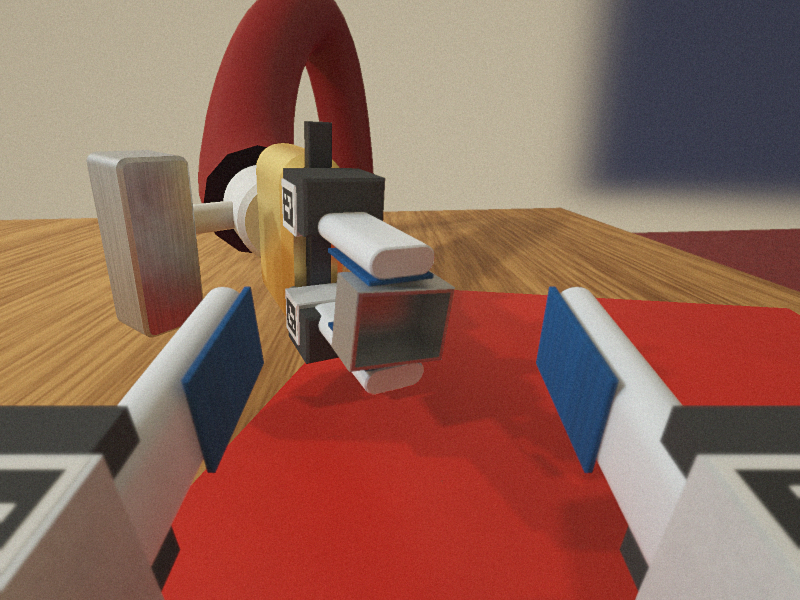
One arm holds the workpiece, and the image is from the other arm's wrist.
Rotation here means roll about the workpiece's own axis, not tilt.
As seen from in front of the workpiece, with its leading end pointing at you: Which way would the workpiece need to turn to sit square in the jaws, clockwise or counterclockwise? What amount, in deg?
Counterclockwise, 4°
